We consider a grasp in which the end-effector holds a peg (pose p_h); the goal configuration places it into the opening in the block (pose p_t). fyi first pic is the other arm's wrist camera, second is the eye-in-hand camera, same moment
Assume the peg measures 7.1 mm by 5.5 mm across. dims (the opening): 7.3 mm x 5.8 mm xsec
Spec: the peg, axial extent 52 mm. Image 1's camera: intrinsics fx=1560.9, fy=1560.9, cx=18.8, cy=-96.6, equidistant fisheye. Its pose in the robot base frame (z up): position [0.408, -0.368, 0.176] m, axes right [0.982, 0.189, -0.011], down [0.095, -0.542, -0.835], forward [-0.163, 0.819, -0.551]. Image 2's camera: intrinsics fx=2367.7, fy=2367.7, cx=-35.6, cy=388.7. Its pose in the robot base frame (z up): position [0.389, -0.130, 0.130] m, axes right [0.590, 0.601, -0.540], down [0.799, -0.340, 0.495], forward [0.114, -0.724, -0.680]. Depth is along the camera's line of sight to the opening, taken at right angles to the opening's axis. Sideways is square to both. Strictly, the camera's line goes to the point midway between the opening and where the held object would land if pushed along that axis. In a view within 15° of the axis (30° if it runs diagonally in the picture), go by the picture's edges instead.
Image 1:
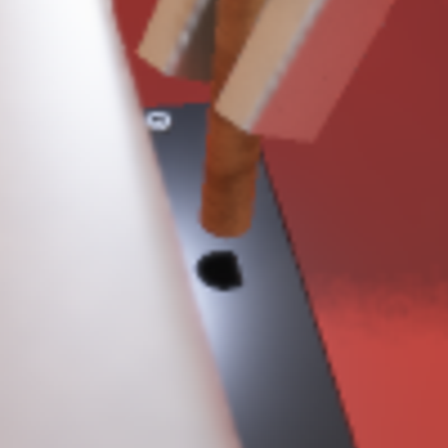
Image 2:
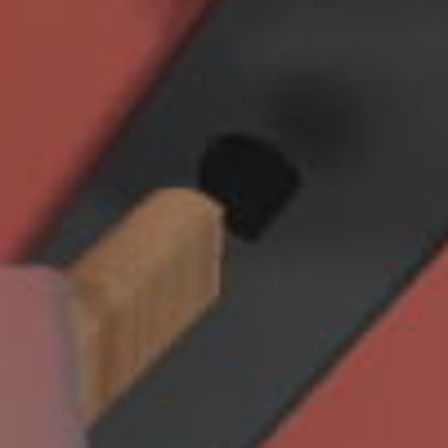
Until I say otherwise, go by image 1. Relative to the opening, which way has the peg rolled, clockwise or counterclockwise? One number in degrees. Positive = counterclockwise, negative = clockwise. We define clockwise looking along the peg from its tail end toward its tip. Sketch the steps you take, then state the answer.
Across its tip, its midline runs from (208, 205) to (242, 234)
Matched to the opening, that would run from (220, 202) to (230, 238)
So it's rolled about 30° counterclockwise
Answer: 30
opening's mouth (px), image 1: (223, 270)
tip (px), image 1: (225, 220)
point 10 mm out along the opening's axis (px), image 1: (228, 219)
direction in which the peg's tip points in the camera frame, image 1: [0.01, 0.83, 0.55]
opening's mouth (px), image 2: (247, 191)
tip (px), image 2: (189, 243)
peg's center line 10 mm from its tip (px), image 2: (102, 326)
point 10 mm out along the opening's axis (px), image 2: (168, 267)
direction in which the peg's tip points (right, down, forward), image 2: [0.54, -0.50, 0.68]
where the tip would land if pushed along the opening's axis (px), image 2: (257, 177)
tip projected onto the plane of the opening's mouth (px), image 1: (220, 263)
